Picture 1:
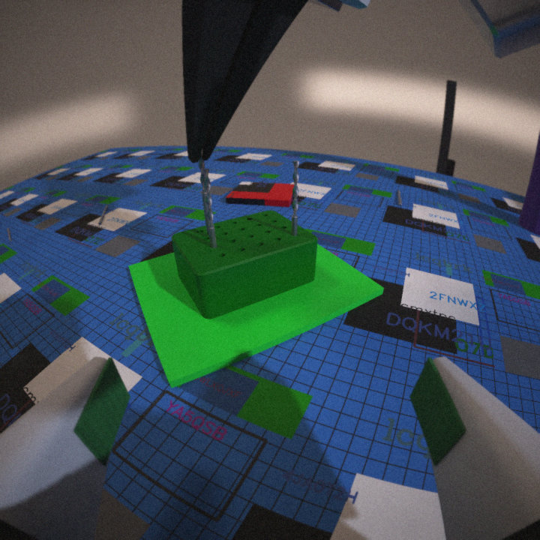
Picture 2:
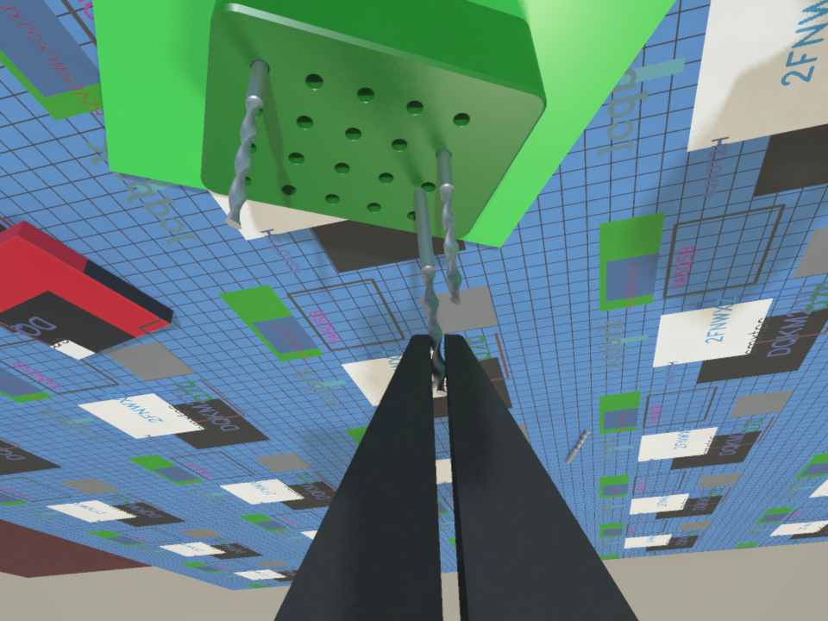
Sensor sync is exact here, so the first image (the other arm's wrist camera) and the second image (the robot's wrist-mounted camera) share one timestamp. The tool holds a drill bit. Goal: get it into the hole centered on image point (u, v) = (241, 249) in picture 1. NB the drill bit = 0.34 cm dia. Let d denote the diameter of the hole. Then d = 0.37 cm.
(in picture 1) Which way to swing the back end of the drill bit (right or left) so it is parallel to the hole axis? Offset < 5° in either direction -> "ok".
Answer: ok
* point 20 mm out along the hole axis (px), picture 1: [239, 214]
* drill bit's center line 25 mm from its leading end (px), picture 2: [428, 268]
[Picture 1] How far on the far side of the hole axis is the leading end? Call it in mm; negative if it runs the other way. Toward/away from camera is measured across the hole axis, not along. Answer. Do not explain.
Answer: +18
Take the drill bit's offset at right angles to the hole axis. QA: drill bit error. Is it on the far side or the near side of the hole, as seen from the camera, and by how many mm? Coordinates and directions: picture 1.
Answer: Far side, 18 mm
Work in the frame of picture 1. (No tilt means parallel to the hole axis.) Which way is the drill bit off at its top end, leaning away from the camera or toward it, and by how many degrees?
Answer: Toward the camera, 2°
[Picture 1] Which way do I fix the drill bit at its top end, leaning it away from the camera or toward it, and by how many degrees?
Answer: Away from the camera, 2°
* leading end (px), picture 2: [419, 192]
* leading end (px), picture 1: [210, 233]
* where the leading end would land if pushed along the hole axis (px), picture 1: [210, 237]
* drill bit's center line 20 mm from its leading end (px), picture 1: [205, 201]
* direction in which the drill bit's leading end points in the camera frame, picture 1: [0.02, 0.82, 0.58]
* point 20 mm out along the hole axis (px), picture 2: [417, 171]
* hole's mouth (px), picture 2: [414, 107]
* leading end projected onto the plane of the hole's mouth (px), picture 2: [419, 185]
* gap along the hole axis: 2 mm
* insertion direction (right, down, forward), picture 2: [-0.03, -0.84, 0.55]
